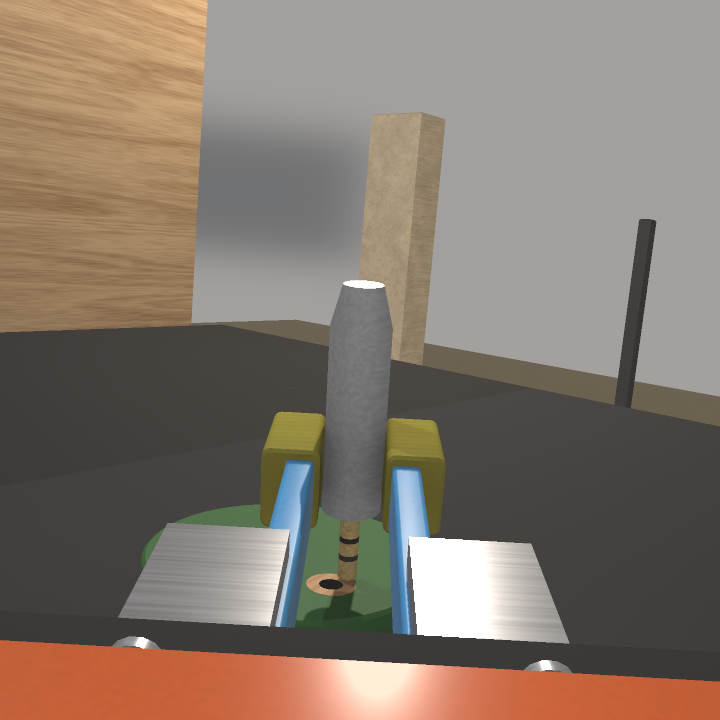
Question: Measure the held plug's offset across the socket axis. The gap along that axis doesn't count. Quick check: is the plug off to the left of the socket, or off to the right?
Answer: It's off to the right.
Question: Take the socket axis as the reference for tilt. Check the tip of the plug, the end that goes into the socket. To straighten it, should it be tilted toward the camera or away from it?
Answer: Toward the camera
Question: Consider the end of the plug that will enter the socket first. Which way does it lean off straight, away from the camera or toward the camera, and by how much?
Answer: Away from the camera, 7.5°
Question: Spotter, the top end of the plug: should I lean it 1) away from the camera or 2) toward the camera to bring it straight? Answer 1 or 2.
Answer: 1
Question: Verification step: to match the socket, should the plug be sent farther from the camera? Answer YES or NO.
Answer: NO
